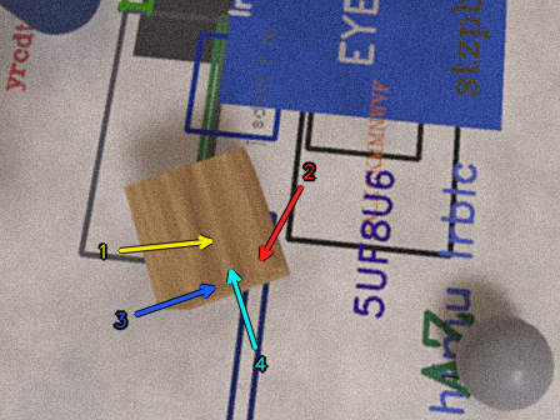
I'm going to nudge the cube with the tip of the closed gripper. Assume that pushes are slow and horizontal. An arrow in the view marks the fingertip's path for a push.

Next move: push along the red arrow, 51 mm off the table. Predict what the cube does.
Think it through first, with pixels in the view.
The push goes from (300, 187) to (261, 258).
In the view, it goes mostly down.
The center of mass is at (214, 234). Projected to the push's height, it's at (206, 228).
The push's line passes right of the center of mass.
Pushing down, right of the center of mass, turns it clockwise.
Answer: It slides, and turns clockwise by about 20° (seen from above).
